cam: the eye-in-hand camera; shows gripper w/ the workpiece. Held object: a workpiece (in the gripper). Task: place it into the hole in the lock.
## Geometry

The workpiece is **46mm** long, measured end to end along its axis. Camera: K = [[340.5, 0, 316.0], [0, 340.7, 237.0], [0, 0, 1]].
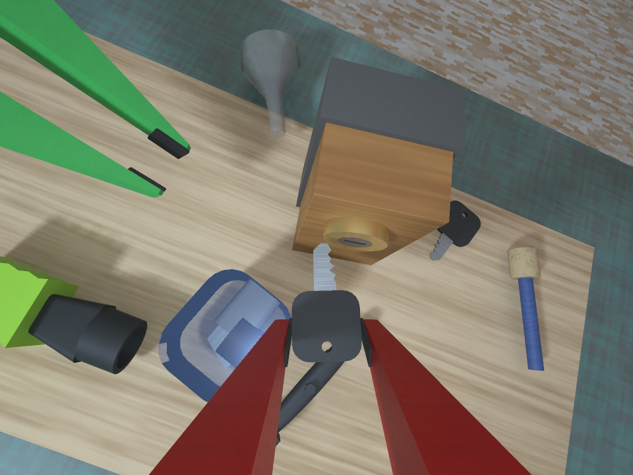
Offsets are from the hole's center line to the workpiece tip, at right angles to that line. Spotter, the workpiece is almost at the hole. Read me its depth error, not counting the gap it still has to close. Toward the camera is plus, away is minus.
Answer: +4.7 mm
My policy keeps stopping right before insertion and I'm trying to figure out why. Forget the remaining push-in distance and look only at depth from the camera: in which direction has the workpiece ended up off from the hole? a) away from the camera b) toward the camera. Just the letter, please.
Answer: b
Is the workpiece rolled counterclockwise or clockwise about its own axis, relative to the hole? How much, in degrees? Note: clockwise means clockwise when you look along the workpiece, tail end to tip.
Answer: Counterclockwise, 9°
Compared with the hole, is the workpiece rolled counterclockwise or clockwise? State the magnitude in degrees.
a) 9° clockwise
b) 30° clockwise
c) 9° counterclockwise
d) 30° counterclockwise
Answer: c
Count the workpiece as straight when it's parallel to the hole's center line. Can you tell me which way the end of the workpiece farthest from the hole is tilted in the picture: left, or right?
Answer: Right
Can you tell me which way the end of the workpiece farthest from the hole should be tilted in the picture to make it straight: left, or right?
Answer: Left
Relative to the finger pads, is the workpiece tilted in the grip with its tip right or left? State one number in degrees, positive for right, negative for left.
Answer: -1
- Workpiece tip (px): [323, 243]
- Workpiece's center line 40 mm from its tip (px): [326, 346]
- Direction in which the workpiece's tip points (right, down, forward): [-0.02, -0.97, 0.25]
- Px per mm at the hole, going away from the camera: 0.7
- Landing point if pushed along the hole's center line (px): [325, 234]
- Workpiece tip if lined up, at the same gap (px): [353, 250]
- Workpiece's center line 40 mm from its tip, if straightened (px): [307, 344]
